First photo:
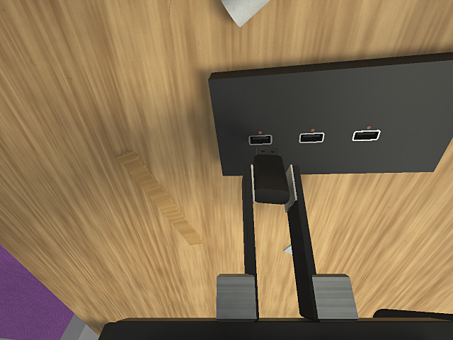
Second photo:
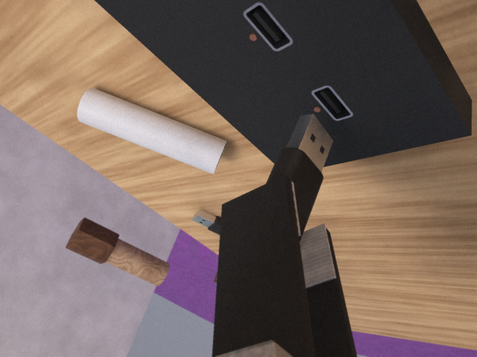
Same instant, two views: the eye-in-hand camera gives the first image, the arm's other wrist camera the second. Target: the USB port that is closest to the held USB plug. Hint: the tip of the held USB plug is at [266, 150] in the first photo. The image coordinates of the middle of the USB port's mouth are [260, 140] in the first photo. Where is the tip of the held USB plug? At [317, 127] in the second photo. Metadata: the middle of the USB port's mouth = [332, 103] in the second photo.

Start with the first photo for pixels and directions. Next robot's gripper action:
Tilt the held USB plug's rear end 8 deg further from the camera, pivoting on its leading end. Roll it 6 deg anticlockwise, as seen from its rear end. Shift the held USB plug 3.6 mm to the left. Then guide it straight in.
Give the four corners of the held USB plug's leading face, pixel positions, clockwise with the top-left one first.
[256, 146], [277, 147], [276, 154], [256, 153]
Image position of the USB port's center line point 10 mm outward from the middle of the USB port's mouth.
[260, 148]
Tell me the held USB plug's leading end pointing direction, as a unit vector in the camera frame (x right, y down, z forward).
[0.11, -0.50, 0.86]
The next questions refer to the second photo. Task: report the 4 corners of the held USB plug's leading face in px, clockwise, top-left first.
[299, 114], [313, 113], [334, 140], [320, 141]
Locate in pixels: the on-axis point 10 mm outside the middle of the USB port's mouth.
[326, 129]
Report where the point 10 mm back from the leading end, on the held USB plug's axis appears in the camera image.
[305, 157]
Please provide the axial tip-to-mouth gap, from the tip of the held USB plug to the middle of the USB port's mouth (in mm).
12.3
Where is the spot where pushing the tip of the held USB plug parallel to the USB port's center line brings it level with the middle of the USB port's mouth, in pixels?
[325, 95]
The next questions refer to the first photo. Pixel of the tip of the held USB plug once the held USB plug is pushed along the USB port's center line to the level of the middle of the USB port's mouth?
[266, 139]
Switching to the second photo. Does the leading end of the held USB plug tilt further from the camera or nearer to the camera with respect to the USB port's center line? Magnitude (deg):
5 deg nearer
